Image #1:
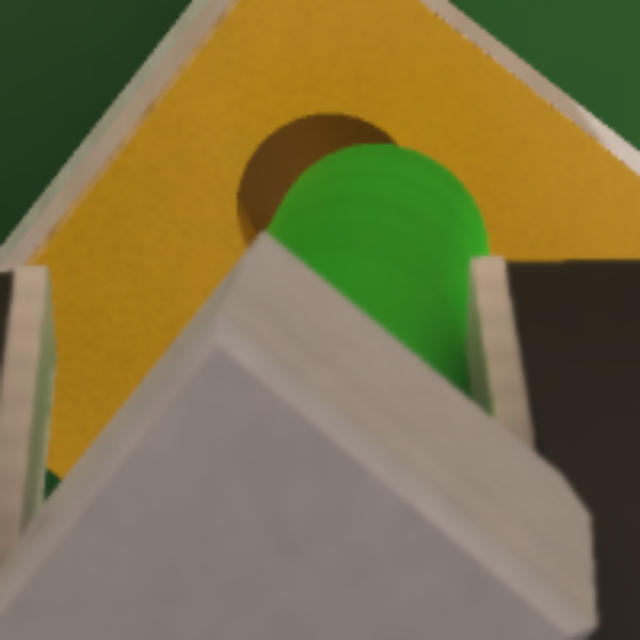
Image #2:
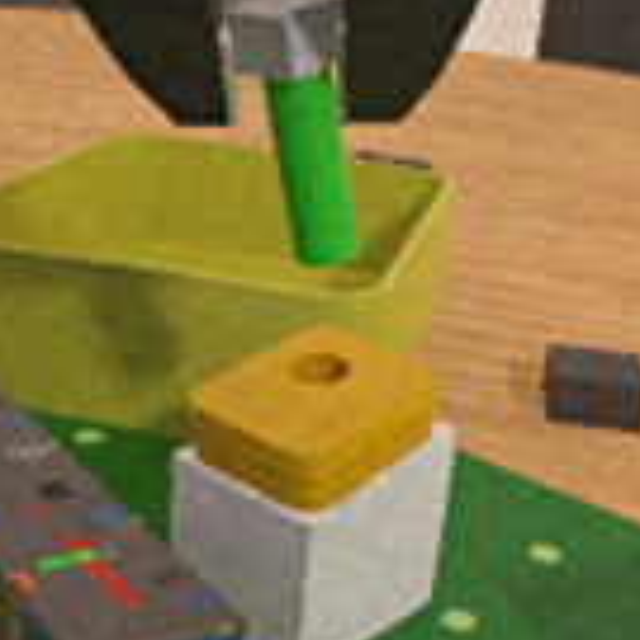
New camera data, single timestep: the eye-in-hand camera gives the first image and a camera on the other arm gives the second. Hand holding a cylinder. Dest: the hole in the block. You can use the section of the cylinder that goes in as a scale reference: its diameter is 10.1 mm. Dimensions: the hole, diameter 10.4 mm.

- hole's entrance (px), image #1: (329, 206)
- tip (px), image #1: (379, 251)
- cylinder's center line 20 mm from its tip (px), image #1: (336, 393)
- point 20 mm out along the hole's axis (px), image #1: (345, 282)
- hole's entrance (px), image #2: (319, 368)
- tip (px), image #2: (327, 252)
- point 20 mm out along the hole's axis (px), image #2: (316, 256)
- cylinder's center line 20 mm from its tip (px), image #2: (306, 134)
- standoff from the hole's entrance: 2.0 cm
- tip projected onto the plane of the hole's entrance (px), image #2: (329, 364)
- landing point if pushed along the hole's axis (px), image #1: (357, 181)

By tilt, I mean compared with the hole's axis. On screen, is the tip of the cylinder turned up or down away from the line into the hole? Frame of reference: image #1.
up

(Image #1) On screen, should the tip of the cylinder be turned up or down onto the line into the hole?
down

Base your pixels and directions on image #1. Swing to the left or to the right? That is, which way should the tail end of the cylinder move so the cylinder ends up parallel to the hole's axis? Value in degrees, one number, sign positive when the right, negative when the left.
8

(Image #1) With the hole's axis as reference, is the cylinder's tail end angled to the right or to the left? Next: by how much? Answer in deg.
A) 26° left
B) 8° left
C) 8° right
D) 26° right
B

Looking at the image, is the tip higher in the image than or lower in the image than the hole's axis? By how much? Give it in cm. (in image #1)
0.1 cm higher
